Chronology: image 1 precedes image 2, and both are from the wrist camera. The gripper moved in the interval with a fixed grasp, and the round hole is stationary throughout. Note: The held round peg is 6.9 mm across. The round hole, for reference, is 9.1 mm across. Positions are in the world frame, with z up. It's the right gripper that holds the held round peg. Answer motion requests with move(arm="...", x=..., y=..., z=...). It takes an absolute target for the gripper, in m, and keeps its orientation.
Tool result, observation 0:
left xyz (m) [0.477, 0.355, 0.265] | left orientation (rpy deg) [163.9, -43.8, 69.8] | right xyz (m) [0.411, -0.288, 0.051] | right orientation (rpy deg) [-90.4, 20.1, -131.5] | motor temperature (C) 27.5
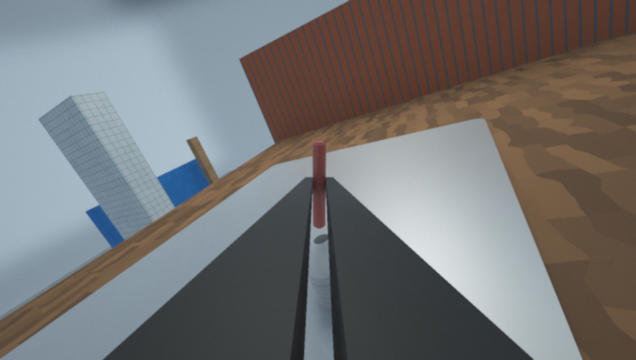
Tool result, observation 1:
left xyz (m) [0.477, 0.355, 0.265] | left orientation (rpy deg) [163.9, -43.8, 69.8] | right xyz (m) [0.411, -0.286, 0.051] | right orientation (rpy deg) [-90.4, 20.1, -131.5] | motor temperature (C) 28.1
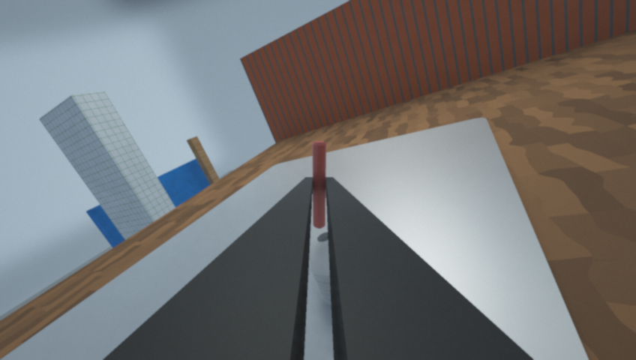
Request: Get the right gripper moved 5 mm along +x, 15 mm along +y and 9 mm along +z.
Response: move(arm="right", x=0.416, y=-0.271, z=0.060)

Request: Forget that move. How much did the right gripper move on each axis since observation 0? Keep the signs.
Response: [0.000, 0.002, 0.000]
